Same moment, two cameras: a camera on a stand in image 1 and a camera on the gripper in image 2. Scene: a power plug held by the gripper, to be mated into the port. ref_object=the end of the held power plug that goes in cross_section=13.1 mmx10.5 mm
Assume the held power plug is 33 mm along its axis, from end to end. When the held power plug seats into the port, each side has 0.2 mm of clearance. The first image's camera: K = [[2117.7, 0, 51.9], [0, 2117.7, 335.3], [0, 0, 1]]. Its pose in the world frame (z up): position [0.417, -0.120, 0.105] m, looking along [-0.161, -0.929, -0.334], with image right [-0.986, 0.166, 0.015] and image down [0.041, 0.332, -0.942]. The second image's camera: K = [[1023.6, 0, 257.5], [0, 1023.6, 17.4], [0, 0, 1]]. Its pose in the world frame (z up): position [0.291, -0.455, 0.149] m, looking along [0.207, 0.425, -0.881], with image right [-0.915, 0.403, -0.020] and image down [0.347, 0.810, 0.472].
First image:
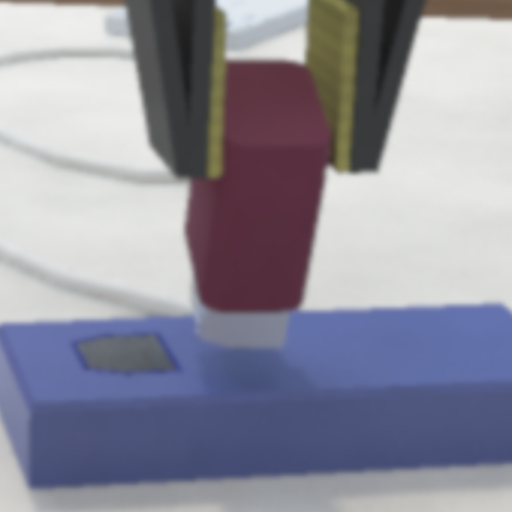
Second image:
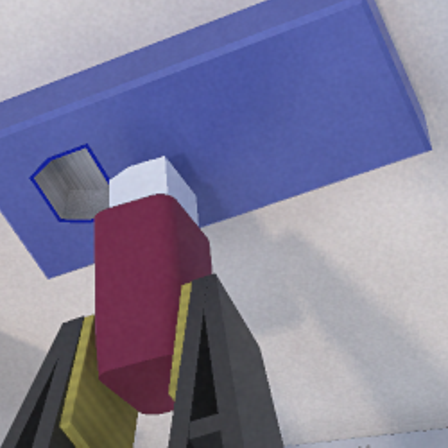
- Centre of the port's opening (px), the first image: (124, 353)
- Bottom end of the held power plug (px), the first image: (234, 316)
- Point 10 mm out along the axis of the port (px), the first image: (126, 280)
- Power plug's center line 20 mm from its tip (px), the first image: (253, 192)
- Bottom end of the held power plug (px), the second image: (150, 184)
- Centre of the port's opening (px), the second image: (76, 188)
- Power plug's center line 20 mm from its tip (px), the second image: (157, 298)
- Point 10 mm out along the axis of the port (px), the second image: (65, 227)
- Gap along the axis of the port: 4.8 mm
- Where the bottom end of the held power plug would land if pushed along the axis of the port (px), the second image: (154, 166)
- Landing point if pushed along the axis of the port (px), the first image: (232, 351)
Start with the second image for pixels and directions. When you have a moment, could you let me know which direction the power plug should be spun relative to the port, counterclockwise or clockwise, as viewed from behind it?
Counterclockwise
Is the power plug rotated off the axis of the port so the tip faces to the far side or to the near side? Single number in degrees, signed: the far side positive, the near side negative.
-17
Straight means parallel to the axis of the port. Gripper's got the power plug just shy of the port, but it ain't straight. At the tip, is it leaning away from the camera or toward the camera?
Toward
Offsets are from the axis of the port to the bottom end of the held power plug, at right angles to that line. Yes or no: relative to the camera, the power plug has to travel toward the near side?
No
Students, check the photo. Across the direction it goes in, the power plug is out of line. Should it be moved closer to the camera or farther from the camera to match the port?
Farther
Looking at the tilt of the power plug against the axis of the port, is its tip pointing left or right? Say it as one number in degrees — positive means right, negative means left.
-12
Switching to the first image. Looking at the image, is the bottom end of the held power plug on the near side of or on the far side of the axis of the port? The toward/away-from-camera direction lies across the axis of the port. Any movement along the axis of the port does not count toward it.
Far side
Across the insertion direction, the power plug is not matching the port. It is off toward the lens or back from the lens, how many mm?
Back from the lens, 2.3 mm.
